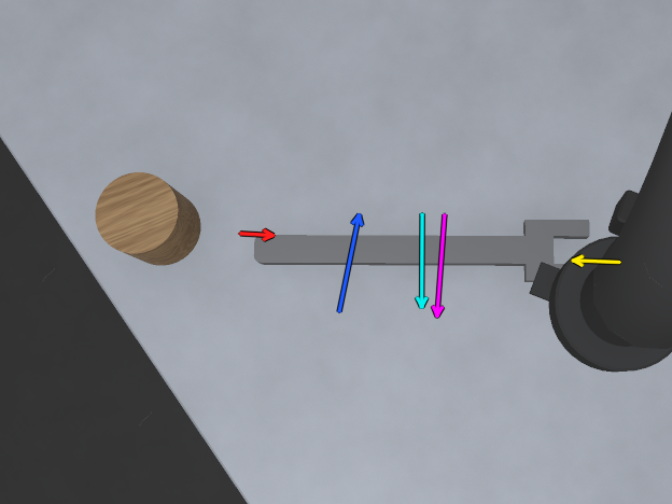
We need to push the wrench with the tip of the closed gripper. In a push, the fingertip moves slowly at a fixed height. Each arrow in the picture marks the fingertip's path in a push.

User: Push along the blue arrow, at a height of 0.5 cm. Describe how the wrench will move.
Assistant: It slides, and turns clockwise by about 20° (seen from above).
